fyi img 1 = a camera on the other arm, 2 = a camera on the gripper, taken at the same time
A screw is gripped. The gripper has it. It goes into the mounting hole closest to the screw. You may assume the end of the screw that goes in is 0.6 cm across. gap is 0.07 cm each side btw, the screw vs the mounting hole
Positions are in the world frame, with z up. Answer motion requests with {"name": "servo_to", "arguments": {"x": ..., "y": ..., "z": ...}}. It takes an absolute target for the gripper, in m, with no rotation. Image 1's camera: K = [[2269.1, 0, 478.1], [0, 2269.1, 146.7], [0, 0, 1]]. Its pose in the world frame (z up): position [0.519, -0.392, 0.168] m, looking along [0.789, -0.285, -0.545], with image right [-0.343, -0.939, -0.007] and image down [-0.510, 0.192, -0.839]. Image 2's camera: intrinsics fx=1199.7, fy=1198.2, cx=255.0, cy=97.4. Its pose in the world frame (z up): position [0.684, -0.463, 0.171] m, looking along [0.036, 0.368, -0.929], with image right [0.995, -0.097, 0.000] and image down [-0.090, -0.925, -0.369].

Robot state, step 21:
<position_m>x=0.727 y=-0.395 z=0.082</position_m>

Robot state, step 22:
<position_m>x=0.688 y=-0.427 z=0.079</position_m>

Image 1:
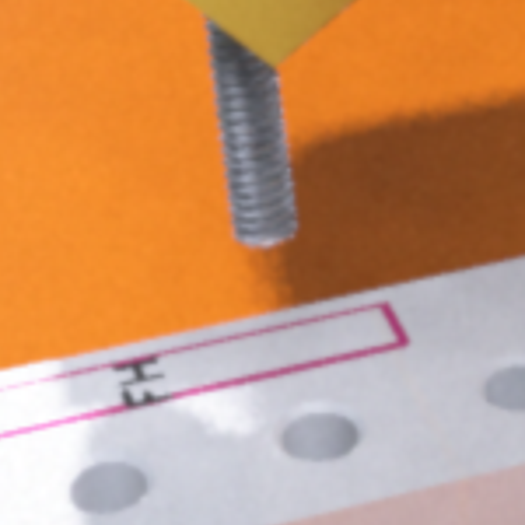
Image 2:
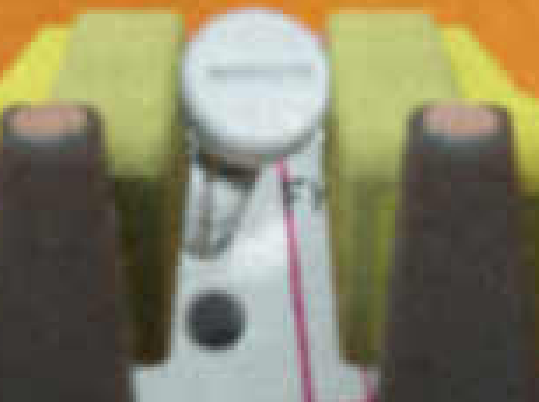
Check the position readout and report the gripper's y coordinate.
-0.427
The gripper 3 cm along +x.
{"name": "servo_to", "arguments": {"x": 0.718, "y": -0.427, "z": 0.079}}
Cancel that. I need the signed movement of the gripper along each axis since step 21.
x=-0.039 y=-0.032 z=-0.003
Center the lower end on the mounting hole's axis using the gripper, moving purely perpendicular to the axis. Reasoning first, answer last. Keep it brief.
Now at x=0.688 y=-0.427 z=0.079
Move by x=0.000 y=-0.004 z=0.000
x: 0.688 + 0.000 = 0.688
y: -0.427 - 0.004 = -0.431
z: 0.079 + 0.000 = 0.079
Answer: {"name": "servo_to", "arguments": {"x": 0.688, "y": -0.431, "z": 0.079}}
